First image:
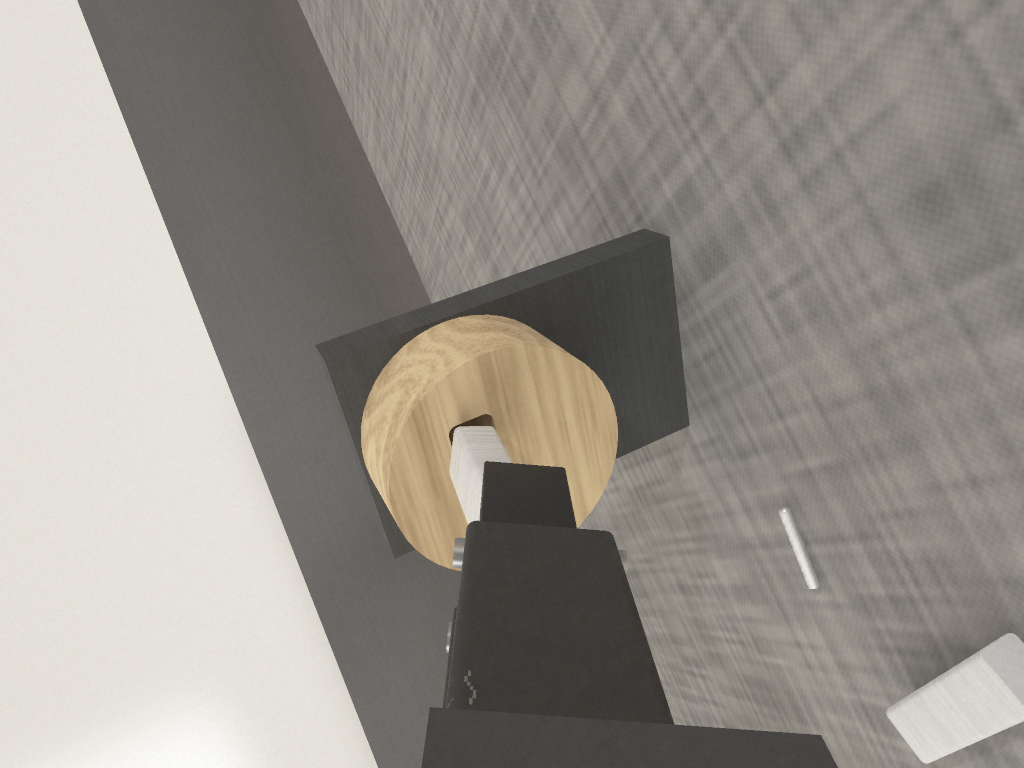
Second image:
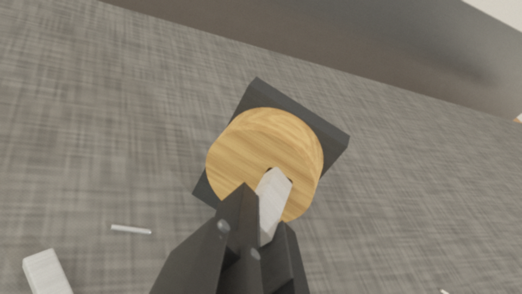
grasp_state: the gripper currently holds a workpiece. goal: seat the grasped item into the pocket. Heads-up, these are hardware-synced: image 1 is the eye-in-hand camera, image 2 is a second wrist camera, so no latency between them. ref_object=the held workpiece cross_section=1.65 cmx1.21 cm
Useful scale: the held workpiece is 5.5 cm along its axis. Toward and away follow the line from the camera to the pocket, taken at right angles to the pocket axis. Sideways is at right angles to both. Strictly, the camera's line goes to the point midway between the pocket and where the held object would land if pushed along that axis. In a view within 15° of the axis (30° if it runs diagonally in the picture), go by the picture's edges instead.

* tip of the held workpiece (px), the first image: (472, 451)
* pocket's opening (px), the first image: (476, 446)
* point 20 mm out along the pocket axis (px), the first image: (504, 478)
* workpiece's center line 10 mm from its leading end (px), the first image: (480, 469)
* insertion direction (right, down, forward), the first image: [-0.41, -0.35, 0.84]
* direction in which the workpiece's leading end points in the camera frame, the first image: [-0.26, -0.42, 0.87]
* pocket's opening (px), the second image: (277, 180)
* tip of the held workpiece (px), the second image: (277, 180)
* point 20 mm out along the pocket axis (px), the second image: (267, 200)
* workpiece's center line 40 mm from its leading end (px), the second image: (261, 216)
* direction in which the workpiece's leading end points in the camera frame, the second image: [0.28, -0.39, 0.88]
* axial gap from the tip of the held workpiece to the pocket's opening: 1 mm
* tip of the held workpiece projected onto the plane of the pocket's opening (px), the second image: (278, 178)
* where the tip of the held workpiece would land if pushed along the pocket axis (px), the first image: (470, 449)
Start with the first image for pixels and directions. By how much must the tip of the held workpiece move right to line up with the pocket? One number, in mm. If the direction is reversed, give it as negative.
2
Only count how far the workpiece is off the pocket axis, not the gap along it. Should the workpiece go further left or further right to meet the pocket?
right
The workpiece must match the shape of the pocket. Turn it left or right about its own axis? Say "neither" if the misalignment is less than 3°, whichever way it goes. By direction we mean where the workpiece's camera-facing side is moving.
left
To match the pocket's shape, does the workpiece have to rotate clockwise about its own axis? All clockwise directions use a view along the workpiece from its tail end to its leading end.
no
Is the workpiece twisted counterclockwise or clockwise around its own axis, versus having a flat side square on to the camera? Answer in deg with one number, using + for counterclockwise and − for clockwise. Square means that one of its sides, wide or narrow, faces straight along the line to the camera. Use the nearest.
-27
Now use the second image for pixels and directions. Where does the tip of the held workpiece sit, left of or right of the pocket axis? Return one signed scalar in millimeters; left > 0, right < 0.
0
